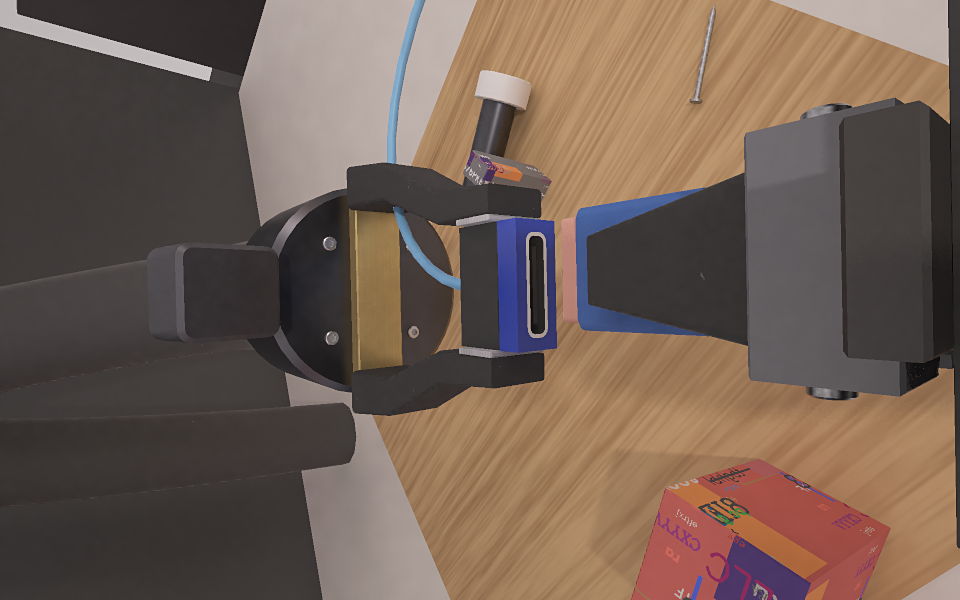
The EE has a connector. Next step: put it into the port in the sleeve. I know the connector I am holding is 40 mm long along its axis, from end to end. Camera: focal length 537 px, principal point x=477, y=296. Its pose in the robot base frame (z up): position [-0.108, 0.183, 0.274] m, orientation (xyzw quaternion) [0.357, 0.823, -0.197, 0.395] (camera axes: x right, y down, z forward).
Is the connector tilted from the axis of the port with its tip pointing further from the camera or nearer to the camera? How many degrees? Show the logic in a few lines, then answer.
If it were straight, the connector would be seen about 47° from end-on
It's seen about 51° from end-on
Its tail end leans 51 - 47 = 4° further from the camera, so its tip points nearer to the camera
Answer: 4° nearer

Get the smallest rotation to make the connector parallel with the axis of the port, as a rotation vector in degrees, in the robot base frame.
[3, 3, 0]

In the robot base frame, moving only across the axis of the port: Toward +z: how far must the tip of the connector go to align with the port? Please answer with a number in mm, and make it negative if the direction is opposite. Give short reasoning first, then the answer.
Move toward the bottom of the picture ≈ 3.1 mm, along [0.74, 0.67, -0.09]
Move further from the camera ≈ -0.2 mm, along [-0.08, -0.05, -1.00]
z: 3.1 × -0.09 + -0.2 × -1.0 = -0.1 mm
Answer: -0.1

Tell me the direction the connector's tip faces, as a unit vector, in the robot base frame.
[0.68, -0.73, 0.06]

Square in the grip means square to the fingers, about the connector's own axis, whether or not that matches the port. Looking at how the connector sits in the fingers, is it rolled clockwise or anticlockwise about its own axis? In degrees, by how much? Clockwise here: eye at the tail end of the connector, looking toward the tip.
0°

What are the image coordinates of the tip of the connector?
x=567, y=270

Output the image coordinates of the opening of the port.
x=536, y=285

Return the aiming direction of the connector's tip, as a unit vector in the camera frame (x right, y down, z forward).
[-0.65, 0.01, 0.76]

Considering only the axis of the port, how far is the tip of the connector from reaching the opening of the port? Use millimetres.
10.3 mm

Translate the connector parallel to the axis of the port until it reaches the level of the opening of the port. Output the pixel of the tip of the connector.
x=537, y=272

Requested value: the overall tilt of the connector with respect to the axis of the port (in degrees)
4
